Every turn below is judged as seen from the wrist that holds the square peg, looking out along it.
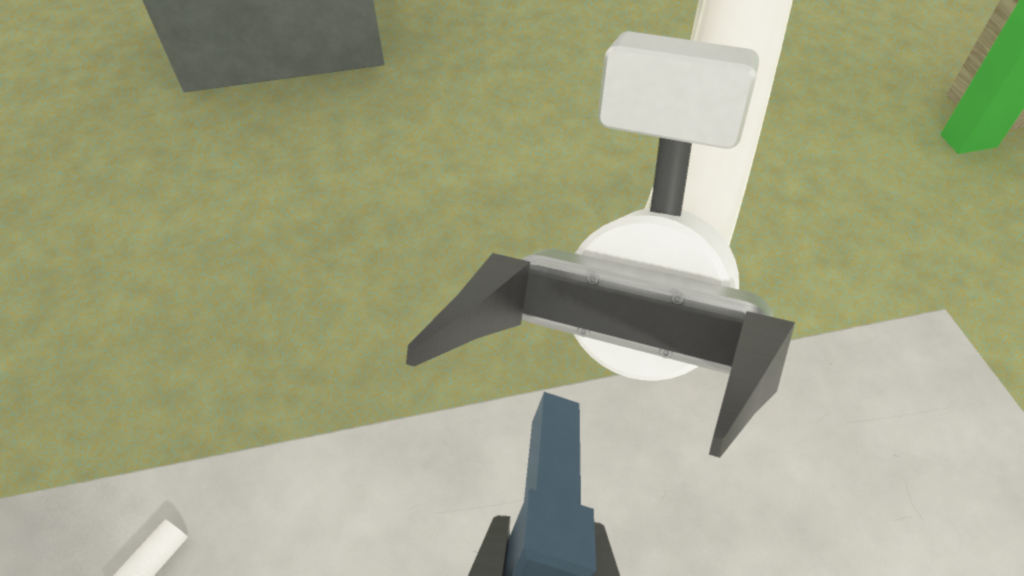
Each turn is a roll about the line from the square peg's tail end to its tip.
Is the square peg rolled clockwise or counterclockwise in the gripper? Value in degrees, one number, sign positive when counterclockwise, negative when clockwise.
-16.8

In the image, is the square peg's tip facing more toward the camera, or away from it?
away
